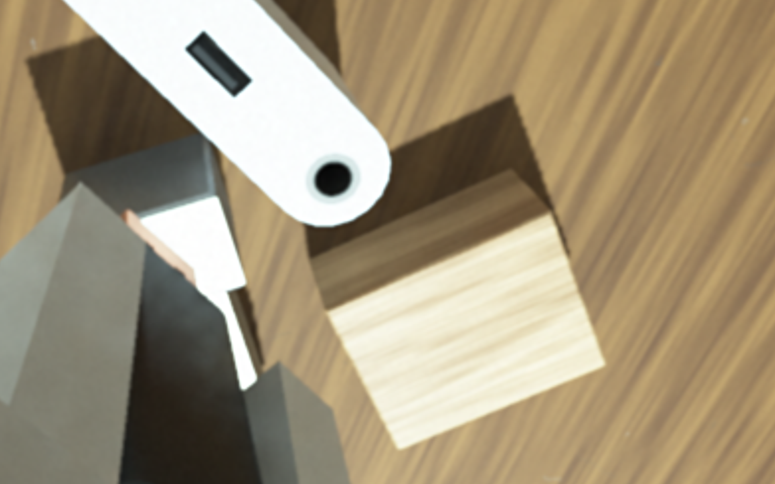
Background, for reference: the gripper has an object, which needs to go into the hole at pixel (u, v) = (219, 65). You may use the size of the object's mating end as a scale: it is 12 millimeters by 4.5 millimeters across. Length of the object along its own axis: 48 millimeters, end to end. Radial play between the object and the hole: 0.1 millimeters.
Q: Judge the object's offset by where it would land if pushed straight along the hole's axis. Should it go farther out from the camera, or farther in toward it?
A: Farther in toward the camera, 10.5 mm.
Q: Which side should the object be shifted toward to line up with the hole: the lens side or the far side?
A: the lens side
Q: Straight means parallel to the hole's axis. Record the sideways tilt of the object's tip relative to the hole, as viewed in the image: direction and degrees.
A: Left, 2°
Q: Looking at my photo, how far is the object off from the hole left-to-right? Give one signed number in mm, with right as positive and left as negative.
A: -12.1 mm
